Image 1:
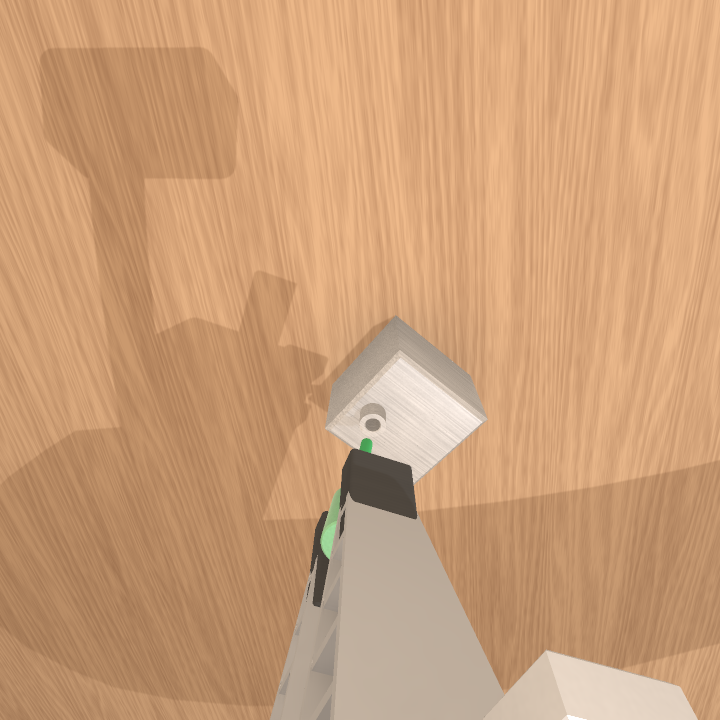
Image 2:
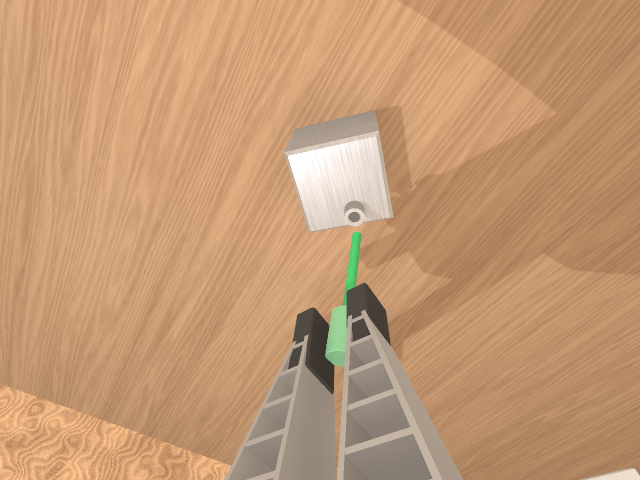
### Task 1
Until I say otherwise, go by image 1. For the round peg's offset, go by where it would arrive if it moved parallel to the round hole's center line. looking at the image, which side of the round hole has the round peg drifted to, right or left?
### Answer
left

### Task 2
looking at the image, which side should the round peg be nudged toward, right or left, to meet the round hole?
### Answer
right

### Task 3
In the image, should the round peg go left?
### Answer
No

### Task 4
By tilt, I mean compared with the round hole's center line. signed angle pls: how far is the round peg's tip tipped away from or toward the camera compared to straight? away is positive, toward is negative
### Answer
+12.7°

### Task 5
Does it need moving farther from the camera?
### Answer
Yes.

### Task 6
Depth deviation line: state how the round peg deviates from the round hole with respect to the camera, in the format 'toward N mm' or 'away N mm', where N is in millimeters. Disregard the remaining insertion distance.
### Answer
toward 1 mm
